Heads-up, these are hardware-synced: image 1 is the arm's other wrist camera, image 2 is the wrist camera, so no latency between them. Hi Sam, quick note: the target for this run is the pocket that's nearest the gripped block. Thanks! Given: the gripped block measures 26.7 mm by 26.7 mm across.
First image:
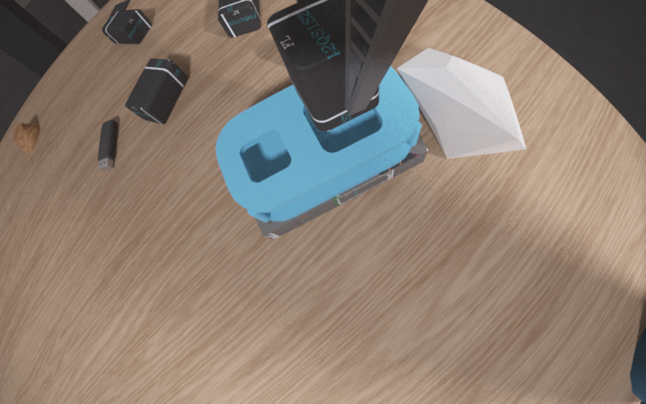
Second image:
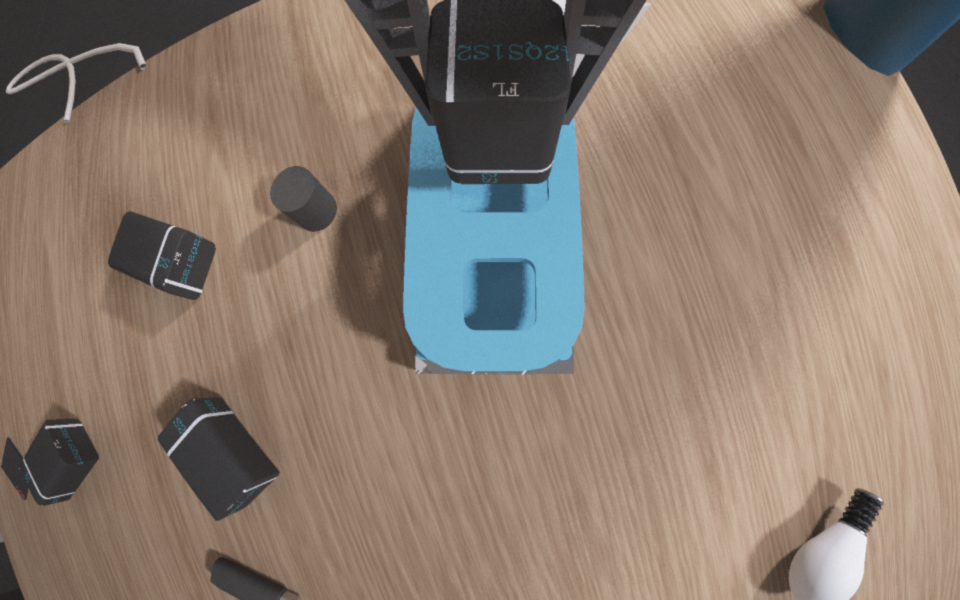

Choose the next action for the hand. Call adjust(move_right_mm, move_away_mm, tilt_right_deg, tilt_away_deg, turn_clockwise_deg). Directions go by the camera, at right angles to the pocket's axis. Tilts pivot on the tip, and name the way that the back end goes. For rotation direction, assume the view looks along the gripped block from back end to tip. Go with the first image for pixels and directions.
adjust(0.3, 0.1, 0, 0, 0)

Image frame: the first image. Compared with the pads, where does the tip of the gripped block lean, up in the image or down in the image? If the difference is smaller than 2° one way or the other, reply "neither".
neither

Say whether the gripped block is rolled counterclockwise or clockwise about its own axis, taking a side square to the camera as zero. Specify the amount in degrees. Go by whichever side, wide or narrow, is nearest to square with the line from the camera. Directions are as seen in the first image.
counterclockwise, 17°

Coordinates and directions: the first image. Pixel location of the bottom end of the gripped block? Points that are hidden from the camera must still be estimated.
(336, 94)

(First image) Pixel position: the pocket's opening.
(341, 115)

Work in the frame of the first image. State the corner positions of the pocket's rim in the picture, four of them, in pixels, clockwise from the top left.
(299, 105), (355, 78), (387, 126), (327, 157)

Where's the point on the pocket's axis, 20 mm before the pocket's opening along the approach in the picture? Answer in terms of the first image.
(336, 91)

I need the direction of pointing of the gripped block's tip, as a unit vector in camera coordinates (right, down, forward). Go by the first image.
[0.15, 0.22, 0.96]

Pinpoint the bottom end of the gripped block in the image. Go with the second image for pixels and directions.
(498, 139)

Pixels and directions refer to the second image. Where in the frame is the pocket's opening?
(499, 166)

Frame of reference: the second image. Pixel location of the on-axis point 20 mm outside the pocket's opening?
(498, 135)

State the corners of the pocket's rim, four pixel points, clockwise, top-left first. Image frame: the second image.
(451, 125), (545, 124), (549, 212), (449, 212)

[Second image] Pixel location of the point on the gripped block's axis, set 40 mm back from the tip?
(497, 44)

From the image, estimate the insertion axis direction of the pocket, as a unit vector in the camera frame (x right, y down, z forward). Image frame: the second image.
[0.04, 0.15, 0.99]

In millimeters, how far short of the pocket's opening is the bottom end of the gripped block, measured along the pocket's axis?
18.4 mm

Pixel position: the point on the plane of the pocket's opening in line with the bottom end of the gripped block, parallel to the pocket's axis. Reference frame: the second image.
(499, 167)

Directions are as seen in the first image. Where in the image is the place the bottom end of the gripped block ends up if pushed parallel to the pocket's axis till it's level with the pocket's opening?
(341, 115)
